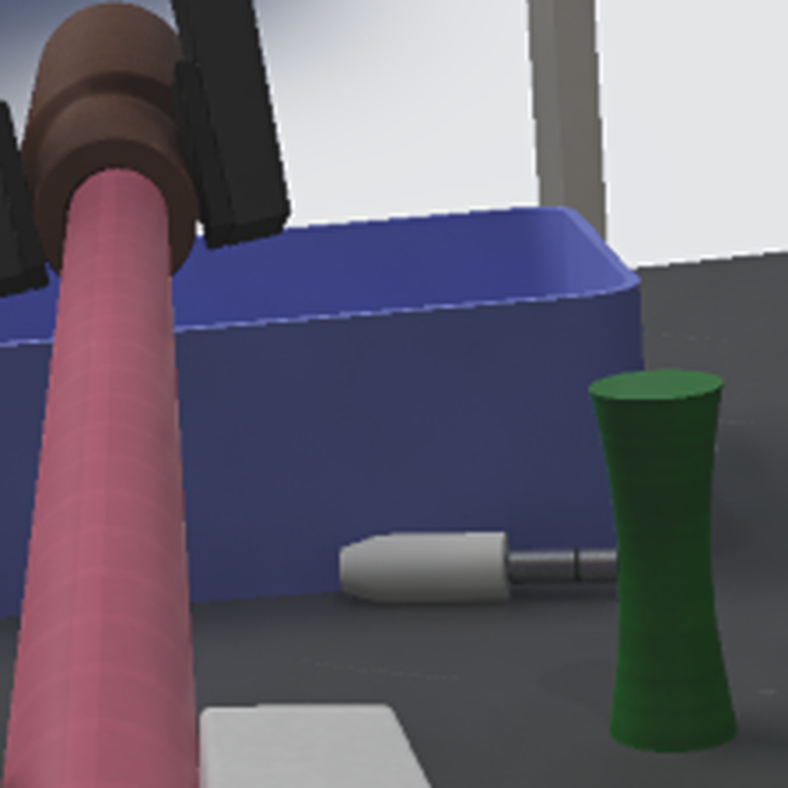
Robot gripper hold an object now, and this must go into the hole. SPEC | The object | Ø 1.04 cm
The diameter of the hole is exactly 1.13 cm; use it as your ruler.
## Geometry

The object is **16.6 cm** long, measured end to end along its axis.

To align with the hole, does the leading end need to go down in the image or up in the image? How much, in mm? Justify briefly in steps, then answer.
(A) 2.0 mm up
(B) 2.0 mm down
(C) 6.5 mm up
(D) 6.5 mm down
Leading end at (117, 217), hole at (115, 217)
Gap along the axis ≈ 10.8 mm
Pushed straight in, it lands at (117, 199)
Its miss has a component of 18.4 px up in the image
Scale that way ≈ 9.04 px/mm
Offset = 18.4 / 9.04 = 2.0 mm
Final answer: B
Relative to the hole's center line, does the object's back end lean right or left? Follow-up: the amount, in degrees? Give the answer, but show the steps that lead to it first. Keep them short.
Leading end at (117, 217)
50 mm back along its center line: (114, 339)
If it were straight, that would be at (119, 323)
The difference has a component of 4.9 px left
At about 11.57 px/mm, that's 4.9 / 11.57 = 0.4 mm
Its back end leans asin(0.4 / 50) = 0° that way
Final answer: 0°
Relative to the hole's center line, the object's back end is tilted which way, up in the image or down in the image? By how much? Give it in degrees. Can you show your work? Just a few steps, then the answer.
Leading end at (117, 217)
50 mm back along its center line: (114, 339)
If it were straight, that would be at (119, 323)
The difference has a component of 15.7 px down in the image
At about 11.27 px/mm, that's 15.7 / 11.27 = 1.4 mm
Its back end leans asin(1.4 / 50) = 2° that way, so its leading end points up in the image
Final answer: down, 2°
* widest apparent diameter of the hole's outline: 103 px
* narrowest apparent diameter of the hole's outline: 101 px
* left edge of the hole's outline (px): (63, 217)
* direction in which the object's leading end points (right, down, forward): [0.02, -0.27, 0.96]
